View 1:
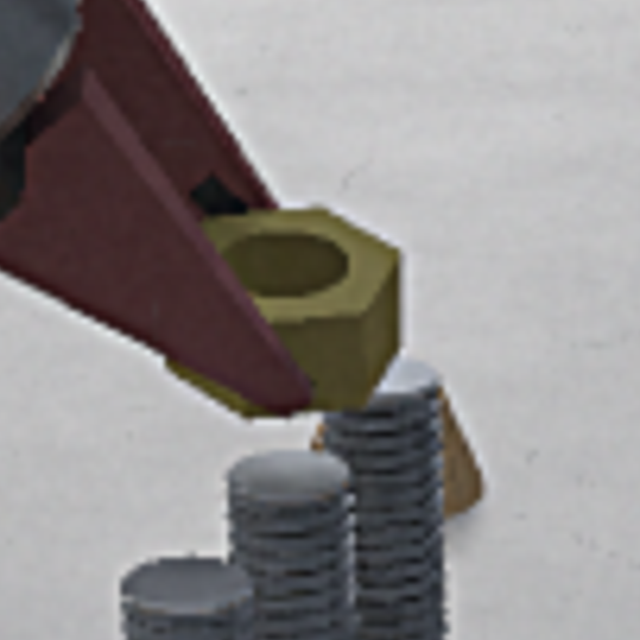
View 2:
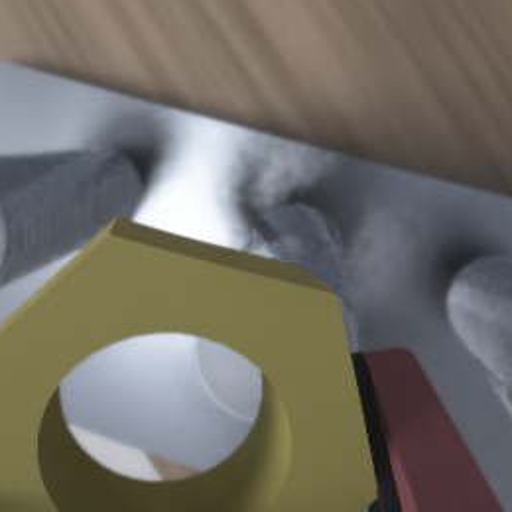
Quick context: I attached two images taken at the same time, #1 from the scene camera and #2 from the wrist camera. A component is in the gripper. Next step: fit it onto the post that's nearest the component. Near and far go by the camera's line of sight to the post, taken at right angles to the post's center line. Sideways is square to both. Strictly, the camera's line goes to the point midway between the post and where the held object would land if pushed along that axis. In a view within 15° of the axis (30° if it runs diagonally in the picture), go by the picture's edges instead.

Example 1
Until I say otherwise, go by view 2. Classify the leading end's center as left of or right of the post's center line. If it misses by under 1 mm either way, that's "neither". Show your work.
Leading end at [161, 391], post at [274, 351]
Gap along the axis ≈ 14.2 mm
Pushed straight on, it lands at [185, 353]
Its miss has a component of 82.0 px left
Scale that way ≈ 8.56 px/mm
Offset = 82.0 / 8.56 = 9.6 mm
Final answer: left

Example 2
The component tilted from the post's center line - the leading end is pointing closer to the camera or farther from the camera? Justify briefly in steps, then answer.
If it were straight, the component would be seen about 22° from end-on
It's seen about 17° from end-on
Its back end leans 22 - 17 = 5° closer to the camera, so its leading end points farther from the camera
Final answer: farther

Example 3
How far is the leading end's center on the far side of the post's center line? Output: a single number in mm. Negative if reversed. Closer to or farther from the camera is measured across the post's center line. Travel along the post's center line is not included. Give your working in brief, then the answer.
View 2: leading end at [161, 391], post at [274, 351]
View 1: leading end at [285, 359], post at [288, 471]
Let g be the gap along the axis, d the offset away from view 2's camera, and s the offset to the right in view 2
s ≈ -9.6 mm
In view 2 it looks 6.2 mm out along the axis: 0.28 g + 0.94 d + 0.17 s = 6.2
In view 1 it looks 17.0 mm out along the axis: 0.93 g + 0.15 d - 0.33 s = 17.0
Solving: g = 14.2 mm, d = 4.1 mm
Final answer: 4.1

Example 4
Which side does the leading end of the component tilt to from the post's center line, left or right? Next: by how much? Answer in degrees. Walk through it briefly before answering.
Leading end at [161, 391]
10 mm back along its center line: [163, 424]
If it were straight, that would be at [138, 426]
The difference has a component of 21.4 px right
At about 11.32 px/mm, that's 21.4 / 11.32 = 1.9 mm
Its back end leans asin(1.9 / 10) = 11° that way, so its leading end points left
Final answer: left, 11°

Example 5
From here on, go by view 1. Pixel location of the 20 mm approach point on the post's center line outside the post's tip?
[283, 346]

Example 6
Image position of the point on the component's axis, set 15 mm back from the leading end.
[283, 275]

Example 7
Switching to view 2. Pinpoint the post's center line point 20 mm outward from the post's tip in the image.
[261, 410]

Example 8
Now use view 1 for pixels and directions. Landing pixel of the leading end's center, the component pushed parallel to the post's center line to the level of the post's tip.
[288, 446]

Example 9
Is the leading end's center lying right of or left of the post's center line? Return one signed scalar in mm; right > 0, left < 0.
0.2

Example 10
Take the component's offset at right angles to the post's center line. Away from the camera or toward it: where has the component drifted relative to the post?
Away from it

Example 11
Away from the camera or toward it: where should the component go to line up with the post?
Toward it
